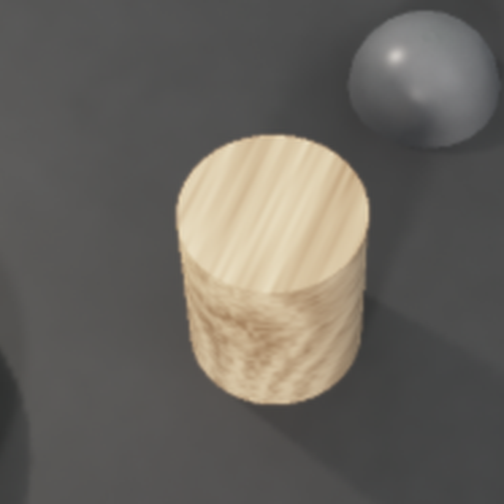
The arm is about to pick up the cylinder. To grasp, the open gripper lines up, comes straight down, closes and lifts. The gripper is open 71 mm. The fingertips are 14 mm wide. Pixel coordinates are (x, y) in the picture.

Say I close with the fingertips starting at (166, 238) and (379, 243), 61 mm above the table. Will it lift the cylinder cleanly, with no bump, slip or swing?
Yes
